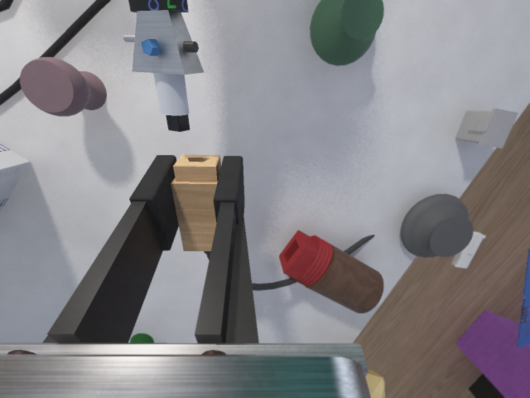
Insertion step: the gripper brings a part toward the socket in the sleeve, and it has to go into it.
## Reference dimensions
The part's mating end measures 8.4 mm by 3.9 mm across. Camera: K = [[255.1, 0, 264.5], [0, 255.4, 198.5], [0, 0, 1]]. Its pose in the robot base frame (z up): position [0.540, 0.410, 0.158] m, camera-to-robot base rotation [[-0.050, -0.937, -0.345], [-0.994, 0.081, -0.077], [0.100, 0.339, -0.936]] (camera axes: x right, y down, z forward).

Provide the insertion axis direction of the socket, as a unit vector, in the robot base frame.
[-0.98, 0.05, -0.18]
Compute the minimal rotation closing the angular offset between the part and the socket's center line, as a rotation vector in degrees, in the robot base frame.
[0, 0, 0]
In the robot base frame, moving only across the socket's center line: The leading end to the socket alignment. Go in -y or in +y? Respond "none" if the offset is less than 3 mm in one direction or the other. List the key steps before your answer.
Move right ≈ 5.8 mm, along [-0.01, -0.98, -0.19]
Move away from the camera ≈ 1.3 mm, along [0.19, 0.19, -0.96]
y: 5.8 × -0.98 + 1.3 × 0.19 = -5.4 mm
Answer: -y
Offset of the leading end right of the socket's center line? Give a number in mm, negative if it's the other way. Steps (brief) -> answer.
Leading end at x=177, y=129, socket at x=197, y=159
Gap along the axis ≈ 12.5 mm
Pushed straight in, it lands at x=182, y=162
Its miss has a component of 15.5 px left
Scale that way ≈ 2.65 px/mm
Offset = 15.5 / 2.65 = 5.8 mm
Answer: -5.8
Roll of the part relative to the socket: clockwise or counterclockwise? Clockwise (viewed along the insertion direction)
Clockwise
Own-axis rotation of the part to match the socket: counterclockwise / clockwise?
Counterclockwise
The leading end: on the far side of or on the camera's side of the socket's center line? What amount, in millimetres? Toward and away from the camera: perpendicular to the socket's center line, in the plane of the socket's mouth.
1.3 mm to the camera's side
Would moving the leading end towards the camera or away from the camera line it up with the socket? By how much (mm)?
1.3 mm away
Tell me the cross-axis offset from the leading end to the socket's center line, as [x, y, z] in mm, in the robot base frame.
[0.2, -5.5, -2.4]
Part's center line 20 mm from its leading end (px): x=167, y=67
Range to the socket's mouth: 10.6 cm
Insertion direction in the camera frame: [-0.02, 0.86, 0.50]
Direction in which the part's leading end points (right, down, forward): [-0.02, 0.86, 0.50]
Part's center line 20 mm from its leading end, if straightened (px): x=167, y=67
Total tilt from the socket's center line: 0°
